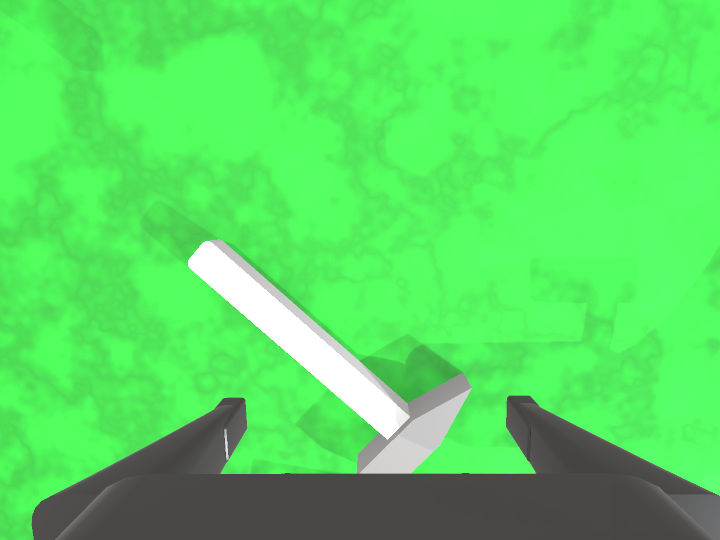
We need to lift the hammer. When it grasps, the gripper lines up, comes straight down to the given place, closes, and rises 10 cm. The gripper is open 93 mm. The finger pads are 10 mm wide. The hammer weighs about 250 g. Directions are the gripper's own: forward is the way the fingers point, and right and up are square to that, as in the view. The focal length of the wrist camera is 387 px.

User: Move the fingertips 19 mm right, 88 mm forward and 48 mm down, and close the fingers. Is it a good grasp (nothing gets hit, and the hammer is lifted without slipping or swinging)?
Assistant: Yes
